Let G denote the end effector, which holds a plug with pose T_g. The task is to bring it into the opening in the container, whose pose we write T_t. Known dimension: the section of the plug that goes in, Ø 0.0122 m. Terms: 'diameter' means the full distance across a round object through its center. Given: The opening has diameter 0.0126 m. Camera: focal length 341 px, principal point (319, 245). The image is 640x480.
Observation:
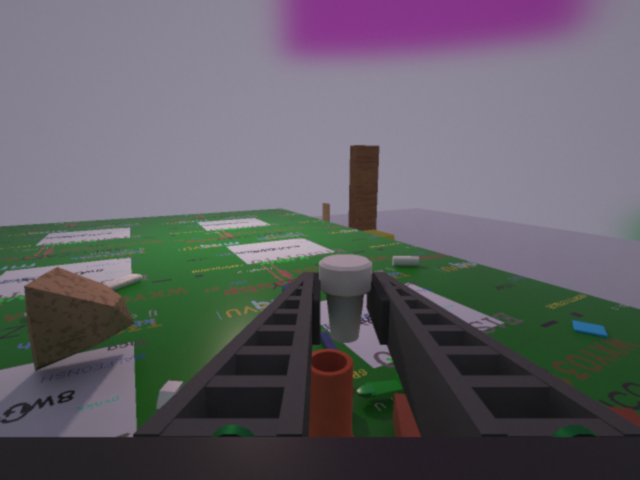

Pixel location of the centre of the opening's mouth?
(328, 361)
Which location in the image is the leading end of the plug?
(344, 335)
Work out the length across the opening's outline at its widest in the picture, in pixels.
37
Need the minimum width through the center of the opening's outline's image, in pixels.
20
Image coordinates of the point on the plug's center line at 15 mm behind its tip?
(345, 294)
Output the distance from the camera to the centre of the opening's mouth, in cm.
12.4 cm
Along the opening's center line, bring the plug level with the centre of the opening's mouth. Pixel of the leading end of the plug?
(344, 360)
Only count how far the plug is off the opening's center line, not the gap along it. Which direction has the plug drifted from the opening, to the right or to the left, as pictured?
It has drifted to the right.
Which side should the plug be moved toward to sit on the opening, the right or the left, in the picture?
left
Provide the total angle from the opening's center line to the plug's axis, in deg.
0
